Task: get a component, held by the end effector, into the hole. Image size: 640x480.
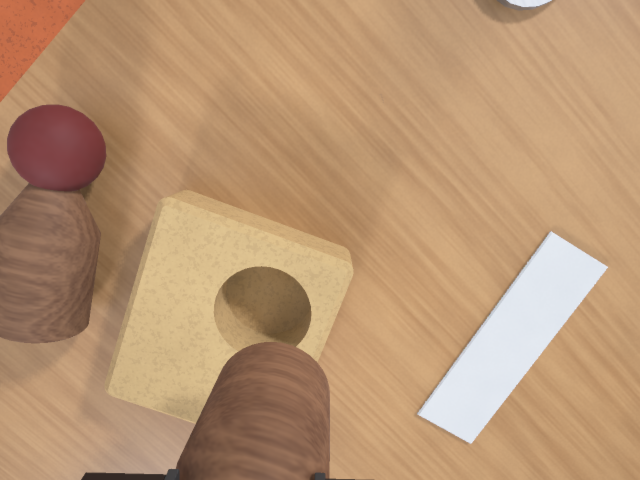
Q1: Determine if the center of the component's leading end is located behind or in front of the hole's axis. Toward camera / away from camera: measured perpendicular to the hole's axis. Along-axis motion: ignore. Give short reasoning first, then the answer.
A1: Leading end at [273, 393], hole at [262, 313]
Gap along the axis ≈ 24.8 mm
Pushed straight in, it lands at [283, 343]
Its miss has a component of 23.9 px away from the viewer
Scale that way ≈ 3.45 px/mm
Offset = 23.9 / 3.45 = 6.9 mm
Answer: Behind
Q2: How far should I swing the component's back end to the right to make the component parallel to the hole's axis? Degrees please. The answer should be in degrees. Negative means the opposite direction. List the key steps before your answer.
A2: Leading end at [273, 393]
20 mm back along its center line: [259, 455]
If it were straight, that would be at [260, 456]
The difference has a component of 1.9 px to the left
At about 5.67 px/mm, that's 1.9 / 5.67 = 0.3 mm
Its back end leans asin(0.3 / 20) = 1° that way, so its leading end points to the right
Answer: 1
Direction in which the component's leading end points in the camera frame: [0.03, -0.21, 0.98]
